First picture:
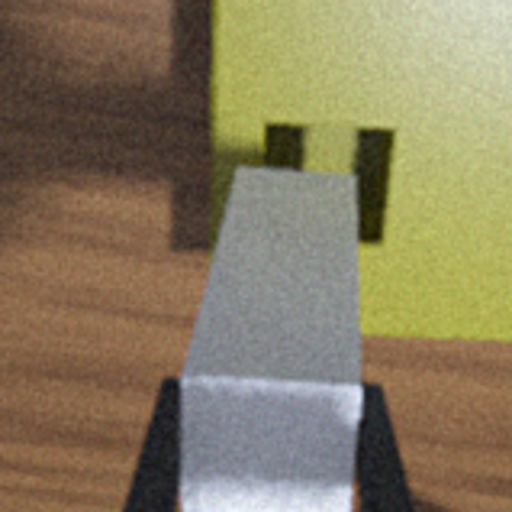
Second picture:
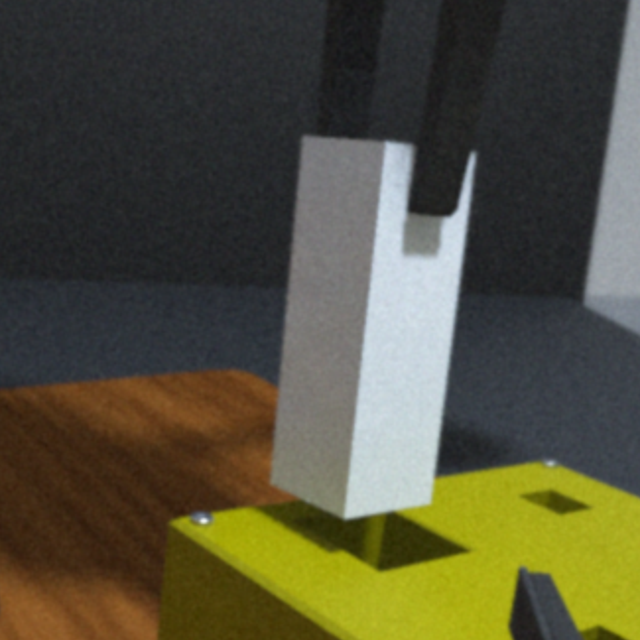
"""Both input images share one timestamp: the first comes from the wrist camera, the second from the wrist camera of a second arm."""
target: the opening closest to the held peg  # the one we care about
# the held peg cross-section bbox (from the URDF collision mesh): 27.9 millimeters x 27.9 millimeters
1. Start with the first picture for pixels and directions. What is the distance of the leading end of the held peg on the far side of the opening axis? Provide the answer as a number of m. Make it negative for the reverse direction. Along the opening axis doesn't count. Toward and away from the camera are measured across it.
0.0057
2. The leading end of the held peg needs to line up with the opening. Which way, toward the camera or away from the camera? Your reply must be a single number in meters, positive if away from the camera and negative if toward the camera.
-0.0057
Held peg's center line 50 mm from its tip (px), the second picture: (372, 290)
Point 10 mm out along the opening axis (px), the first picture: (326, 203)
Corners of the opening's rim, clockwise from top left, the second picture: (294, 520), (386, 505), (474, 549), (380, 570)
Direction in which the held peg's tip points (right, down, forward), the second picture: [-0.10, 0.97, 0.21]
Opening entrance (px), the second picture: (384, 535)
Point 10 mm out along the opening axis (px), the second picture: (390, 497)
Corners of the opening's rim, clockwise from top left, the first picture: (264, 123), (394, 130), (382, 245), (260, 240)
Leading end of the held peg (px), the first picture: (293, 224)
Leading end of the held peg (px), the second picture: (349, 493)
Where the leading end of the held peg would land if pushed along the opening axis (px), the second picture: (344, 527)
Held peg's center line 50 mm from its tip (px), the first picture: (281, 337)
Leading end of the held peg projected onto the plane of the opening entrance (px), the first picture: (293, 208)
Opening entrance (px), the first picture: (325, 186)
